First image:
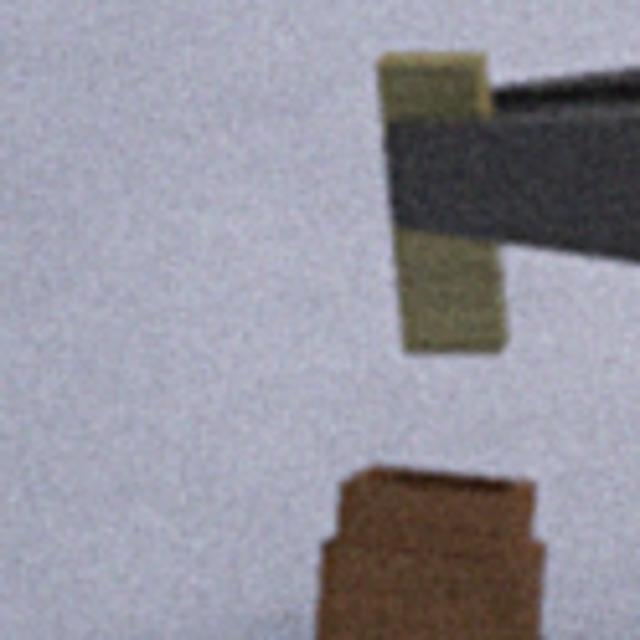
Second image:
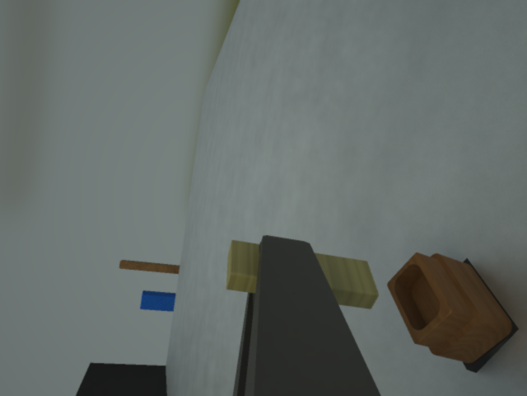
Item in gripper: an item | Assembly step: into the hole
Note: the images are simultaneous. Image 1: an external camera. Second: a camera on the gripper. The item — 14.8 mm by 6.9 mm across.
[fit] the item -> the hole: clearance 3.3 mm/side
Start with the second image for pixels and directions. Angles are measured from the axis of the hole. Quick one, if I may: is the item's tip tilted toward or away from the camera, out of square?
Toward
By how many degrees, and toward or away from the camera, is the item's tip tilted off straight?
13 degrees, toward the camera.
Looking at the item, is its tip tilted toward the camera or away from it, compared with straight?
toward
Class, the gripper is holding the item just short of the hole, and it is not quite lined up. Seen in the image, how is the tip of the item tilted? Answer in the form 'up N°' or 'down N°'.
up 8°
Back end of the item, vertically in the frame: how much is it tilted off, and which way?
8°, down
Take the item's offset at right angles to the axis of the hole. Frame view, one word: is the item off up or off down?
down
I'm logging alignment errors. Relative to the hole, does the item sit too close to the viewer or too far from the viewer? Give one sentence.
It sits too close to the viewer.
